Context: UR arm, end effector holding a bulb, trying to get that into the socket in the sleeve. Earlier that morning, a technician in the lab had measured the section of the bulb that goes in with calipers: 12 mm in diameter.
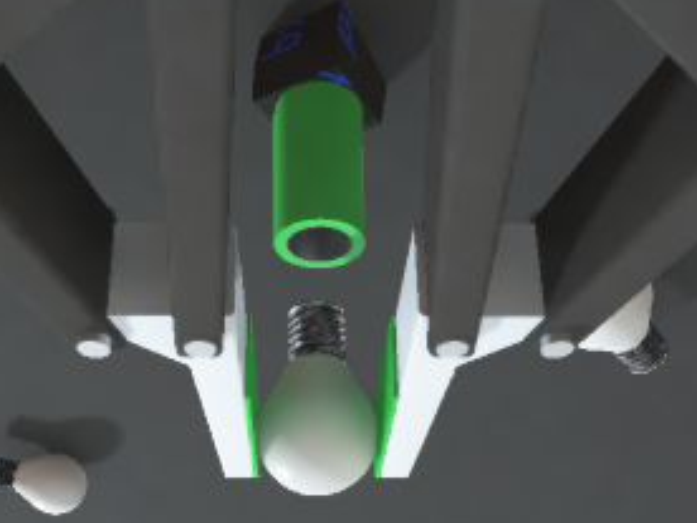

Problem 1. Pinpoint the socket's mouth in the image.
[319, 244]

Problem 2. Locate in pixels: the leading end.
[316, 312]

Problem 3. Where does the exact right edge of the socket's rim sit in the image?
[352, 244]

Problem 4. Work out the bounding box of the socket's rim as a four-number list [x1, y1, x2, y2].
[286, 226, 352, 261]

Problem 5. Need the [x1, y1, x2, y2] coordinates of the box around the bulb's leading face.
[289, 299, 343, 324]

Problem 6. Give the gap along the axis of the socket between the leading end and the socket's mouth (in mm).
9 mm

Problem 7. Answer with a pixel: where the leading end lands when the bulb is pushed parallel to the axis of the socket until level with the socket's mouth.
[316, 273]

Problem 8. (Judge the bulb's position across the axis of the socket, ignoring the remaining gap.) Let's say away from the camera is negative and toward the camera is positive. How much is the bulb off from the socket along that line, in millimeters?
-11 mm

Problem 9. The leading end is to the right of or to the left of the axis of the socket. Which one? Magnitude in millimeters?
left, 1 mm

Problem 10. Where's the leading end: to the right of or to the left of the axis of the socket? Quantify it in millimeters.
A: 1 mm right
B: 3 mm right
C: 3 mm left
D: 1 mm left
D
